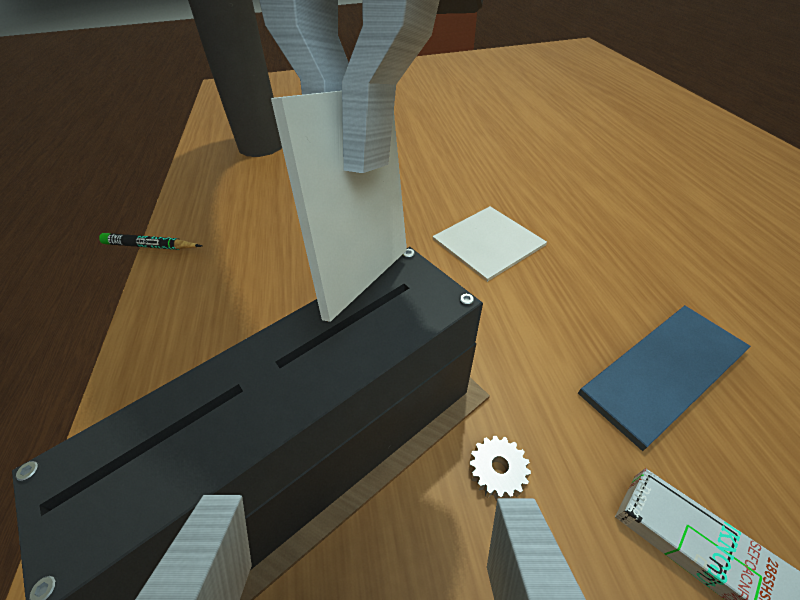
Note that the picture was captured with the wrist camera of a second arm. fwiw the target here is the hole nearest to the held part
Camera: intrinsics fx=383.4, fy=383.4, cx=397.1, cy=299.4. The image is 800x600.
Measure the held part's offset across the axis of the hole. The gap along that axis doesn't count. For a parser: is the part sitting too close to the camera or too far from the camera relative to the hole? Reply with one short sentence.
It is too far from the camera.
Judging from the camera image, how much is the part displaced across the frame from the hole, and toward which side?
13.6 mm toward the right
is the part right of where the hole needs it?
yes
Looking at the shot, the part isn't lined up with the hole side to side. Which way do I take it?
Left
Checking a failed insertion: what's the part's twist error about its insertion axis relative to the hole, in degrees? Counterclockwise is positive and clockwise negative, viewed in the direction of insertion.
28°
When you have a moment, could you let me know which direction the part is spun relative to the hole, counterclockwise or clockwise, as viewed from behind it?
Counterclockwise
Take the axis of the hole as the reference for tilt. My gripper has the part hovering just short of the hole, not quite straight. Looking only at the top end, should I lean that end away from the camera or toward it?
Toward the camera.
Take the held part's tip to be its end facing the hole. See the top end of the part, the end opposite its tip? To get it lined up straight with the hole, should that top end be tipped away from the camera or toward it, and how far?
Toward the camera, 20 degrees.
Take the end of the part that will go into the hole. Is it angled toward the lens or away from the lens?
Toward the lens
